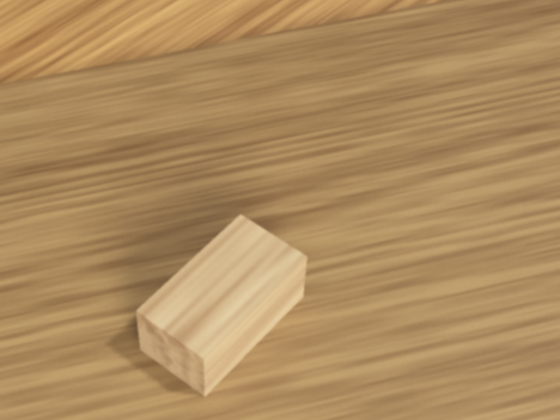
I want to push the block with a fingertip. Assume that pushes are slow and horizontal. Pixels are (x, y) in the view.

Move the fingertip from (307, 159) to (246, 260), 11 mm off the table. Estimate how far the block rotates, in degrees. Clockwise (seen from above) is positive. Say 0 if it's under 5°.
0
